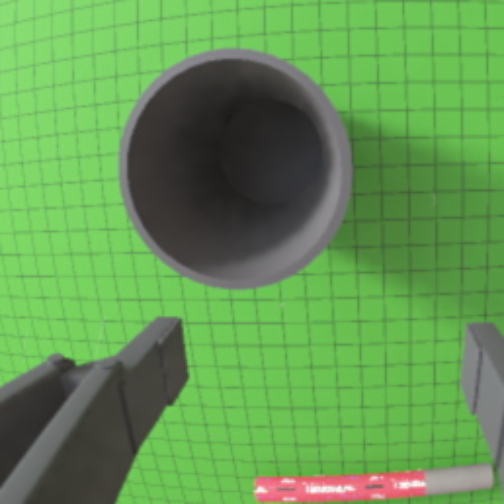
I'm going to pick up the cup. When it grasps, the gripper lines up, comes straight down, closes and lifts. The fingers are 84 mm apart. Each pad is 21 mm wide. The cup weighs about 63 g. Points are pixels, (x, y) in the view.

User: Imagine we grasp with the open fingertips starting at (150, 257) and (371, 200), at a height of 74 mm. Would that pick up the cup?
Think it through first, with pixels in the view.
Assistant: Way in: clear.
The fingers overlap it by 8 mm from their tips.
Width at the pads: 76 mm
Once gripped, the pads press on it about 20° from head-on.
Weight: about 63 g
Center of mass: (255, 159), 24 mm horizontally from the middle of where it's gripped
The pads can hold that.
Answer: Yes
